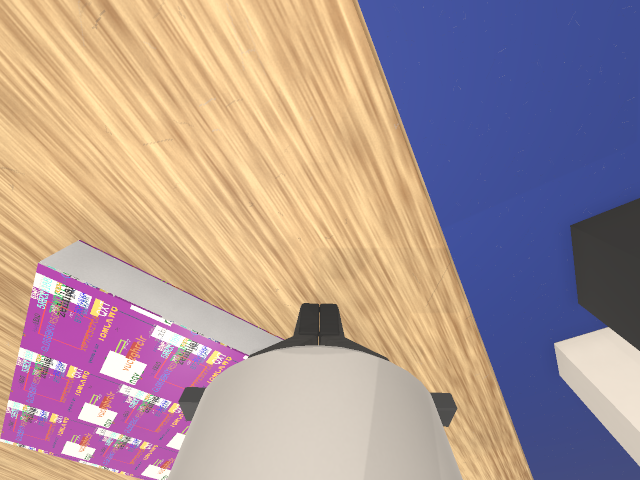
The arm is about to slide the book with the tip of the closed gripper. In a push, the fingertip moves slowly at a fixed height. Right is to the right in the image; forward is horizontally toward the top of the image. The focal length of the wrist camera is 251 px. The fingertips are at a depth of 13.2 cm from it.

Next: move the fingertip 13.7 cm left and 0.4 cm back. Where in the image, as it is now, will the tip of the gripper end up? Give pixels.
[66, 315]

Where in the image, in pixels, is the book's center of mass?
[137, 395]

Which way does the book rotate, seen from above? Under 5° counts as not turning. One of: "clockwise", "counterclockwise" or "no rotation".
counterclockwise
